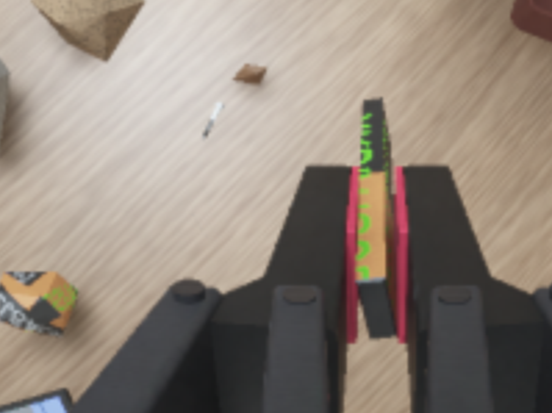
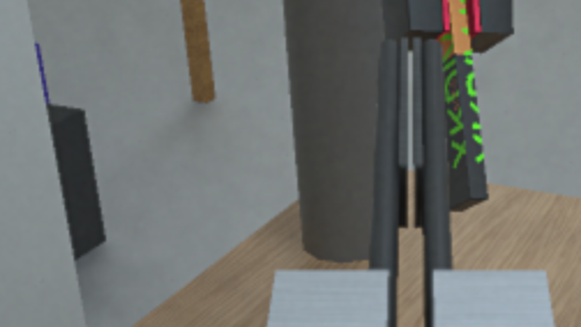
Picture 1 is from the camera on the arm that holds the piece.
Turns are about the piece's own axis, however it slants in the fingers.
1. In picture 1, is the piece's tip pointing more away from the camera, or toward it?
away
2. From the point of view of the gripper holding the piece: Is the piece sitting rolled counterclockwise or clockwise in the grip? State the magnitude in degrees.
9° counterclockwise
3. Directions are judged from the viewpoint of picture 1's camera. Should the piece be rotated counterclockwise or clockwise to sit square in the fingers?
clockwise
